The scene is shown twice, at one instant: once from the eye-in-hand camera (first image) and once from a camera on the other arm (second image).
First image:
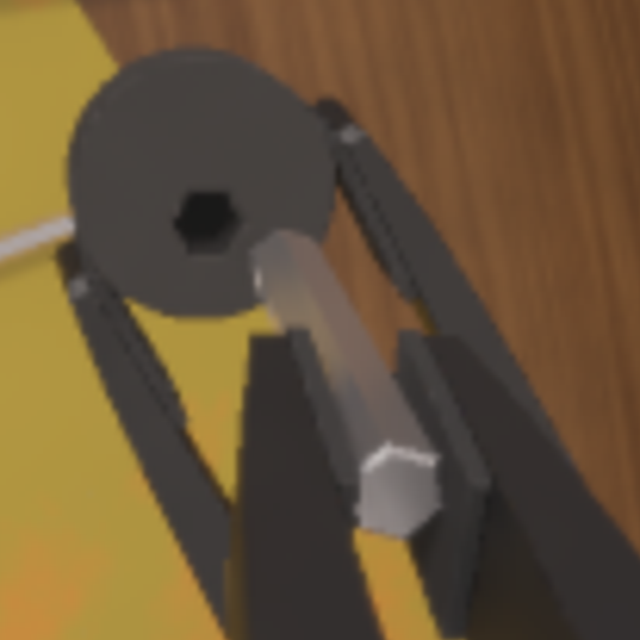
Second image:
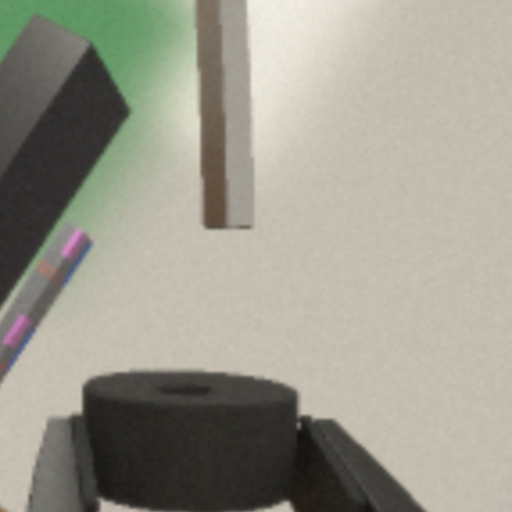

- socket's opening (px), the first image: (208, 224)
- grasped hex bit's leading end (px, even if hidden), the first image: (284, 261)
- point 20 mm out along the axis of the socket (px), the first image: (227, 256)
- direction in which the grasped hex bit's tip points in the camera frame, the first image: [-0.01, -0.38, 0.92]
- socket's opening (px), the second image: (185, 389)
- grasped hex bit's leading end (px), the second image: (228, 228)
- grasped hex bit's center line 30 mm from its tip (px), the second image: (222, 28)
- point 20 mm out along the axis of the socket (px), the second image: (189, 259)
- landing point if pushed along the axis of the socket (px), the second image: (223, 393)
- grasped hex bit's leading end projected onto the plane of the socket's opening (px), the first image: (254, 221)
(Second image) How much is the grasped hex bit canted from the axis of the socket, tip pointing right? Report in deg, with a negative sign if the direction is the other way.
1.9
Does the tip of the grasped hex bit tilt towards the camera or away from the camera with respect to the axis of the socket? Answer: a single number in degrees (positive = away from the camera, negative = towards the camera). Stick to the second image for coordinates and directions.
4.3
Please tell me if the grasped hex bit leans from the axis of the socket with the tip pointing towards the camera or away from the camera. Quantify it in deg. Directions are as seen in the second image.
away, 4.3°
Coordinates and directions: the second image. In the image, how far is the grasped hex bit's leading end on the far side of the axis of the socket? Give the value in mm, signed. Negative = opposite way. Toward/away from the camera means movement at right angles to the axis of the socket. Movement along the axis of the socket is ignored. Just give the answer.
-1.4
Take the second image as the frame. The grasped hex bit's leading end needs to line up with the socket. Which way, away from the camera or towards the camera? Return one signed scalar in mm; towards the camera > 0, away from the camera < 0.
-1.4
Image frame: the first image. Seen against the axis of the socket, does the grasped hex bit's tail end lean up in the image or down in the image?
down
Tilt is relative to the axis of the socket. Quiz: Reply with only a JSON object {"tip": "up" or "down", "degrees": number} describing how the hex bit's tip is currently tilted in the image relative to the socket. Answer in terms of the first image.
{"tip": "up", "degrees": 4.7}
